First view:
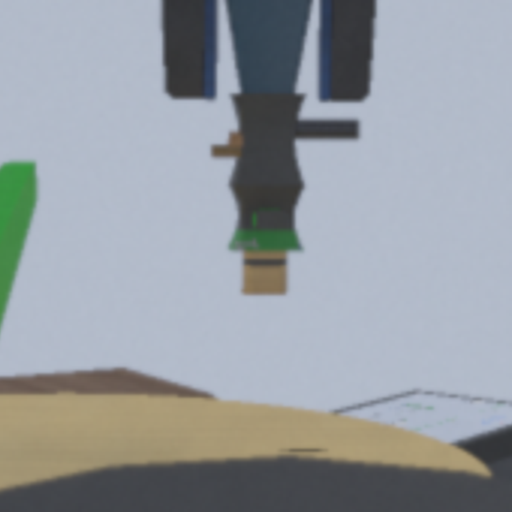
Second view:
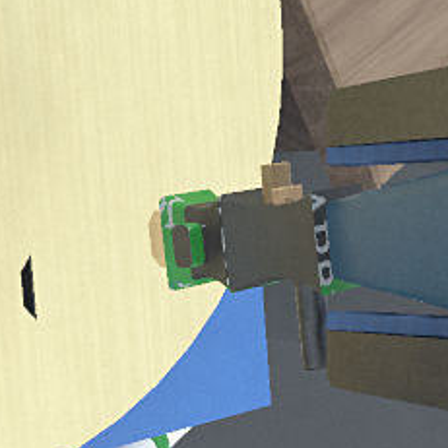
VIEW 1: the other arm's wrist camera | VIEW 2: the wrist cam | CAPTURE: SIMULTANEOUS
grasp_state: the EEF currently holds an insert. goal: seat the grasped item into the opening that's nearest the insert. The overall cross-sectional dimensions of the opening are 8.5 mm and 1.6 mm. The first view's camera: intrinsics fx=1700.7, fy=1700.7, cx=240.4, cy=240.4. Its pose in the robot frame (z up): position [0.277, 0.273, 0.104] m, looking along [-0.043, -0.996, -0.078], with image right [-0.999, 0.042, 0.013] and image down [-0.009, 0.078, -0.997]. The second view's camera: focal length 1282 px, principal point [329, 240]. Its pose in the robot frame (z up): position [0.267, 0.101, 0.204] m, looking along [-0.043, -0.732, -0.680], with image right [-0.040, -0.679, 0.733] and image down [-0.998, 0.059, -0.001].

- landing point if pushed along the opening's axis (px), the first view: [262, 446]
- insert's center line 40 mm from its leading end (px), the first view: [268, 51]
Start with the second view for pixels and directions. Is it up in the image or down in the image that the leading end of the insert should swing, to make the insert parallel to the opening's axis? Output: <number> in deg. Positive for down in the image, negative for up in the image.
0
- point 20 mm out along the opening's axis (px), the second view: [114, 292]
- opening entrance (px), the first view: [305, 449]
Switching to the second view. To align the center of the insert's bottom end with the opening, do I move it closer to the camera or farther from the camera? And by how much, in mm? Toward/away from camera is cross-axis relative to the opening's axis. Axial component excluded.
closer, 2.0 mm
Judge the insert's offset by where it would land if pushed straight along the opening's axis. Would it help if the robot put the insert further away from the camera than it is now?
No
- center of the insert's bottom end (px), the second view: [153, 239]
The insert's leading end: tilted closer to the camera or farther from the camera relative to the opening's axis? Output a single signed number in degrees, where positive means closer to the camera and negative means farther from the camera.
+1
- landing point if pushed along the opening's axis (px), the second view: [40, 239]
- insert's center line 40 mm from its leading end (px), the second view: [388, 238]
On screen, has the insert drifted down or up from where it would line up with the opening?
Up
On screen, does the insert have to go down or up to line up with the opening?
Down
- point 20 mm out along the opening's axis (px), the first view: [306, 329]
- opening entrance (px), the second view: [28, 288]
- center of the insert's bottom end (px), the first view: [264, 294]
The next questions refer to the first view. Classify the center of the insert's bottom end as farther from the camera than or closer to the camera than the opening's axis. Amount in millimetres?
farther, 2.1 mm
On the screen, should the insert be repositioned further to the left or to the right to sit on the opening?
It should be repositioned further to the right.
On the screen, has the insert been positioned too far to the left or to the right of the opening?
It has been positioned too far to the left.
